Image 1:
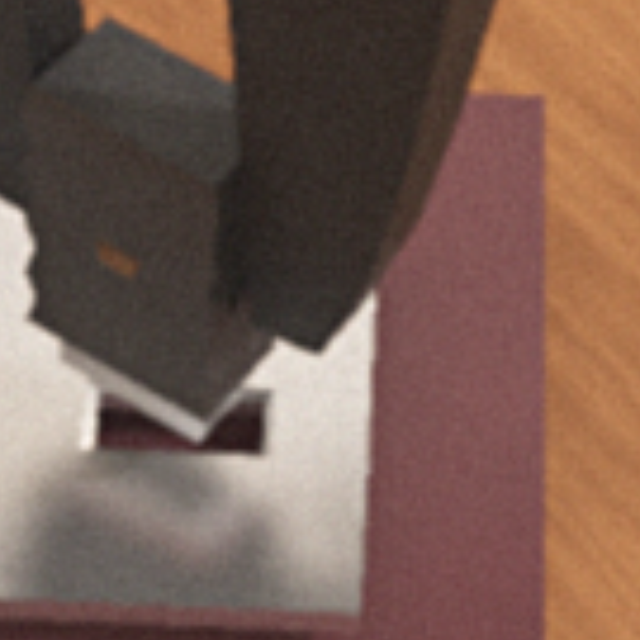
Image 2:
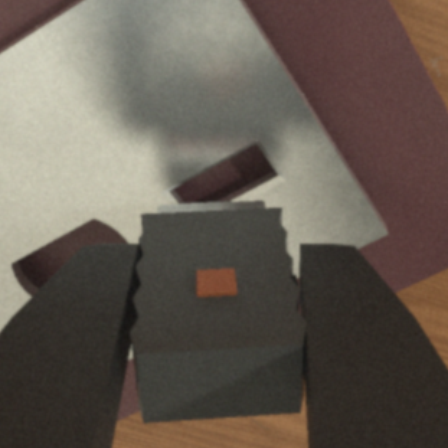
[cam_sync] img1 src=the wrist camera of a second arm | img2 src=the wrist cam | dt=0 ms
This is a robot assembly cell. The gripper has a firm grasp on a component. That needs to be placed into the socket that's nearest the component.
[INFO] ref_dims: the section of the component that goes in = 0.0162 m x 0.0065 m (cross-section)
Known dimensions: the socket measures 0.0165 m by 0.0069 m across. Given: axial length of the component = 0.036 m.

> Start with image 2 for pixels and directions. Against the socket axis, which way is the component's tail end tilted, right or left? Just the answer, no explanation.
right
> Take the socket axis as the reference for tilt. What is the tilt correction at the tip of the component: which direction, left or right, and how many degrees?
Right, 3.3°
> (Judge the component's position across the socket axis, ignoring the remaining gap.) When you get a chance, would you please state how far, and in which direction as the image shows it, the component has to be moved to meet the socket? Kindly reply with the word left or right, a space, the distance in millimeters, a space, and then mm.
right 1.6 mm
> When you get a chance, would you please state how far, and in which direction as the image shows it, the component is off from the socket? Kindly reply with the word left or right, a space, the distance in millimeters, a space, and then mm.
left 1.6 mm
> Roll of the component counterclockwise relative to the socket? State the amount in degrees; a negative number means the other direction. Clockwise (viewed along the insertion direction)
-31.1
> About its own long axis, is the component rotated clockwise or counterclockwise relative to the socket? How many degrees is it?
clockwise, 31.1°
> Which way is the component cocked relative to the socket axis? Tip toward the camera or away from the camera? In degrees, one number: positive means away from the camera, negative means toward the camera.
2.3
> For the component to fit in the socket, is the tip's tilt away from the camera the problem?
Yes
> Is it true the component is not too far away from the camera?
No
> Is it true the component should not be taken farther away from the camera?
Yes
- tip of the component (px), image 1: [148, 381]
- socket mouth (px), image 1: [179, 418]
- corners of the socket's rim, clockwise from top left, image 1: [96, 387], [267, 395], [263, 449], [90, 442]
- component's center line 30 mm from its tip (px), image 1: [158, 149]
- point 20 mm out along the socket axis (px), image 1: [172, 273]
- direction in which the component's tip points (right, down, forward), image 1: [-0.11, 0.52, 0.85]
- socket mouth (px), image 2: [223, 186]
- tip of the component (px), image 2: [211, 220]
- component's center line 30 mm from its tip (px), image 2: [219, 350]
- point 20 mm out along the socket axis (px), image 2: [221, 262]
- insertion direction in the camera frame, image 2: [-0.03, -0.54, 0.84]
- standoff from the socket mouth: 6.3 mm
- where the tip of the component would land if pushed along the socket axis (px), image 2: [212, 198]
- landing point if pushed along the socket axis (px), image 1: [151, 425]
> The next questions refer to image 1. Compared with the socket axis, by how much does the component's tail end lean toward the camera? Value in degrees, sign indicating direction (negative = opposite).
0.4
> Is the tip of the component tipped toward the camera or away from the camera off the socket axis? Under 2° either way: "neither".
neither
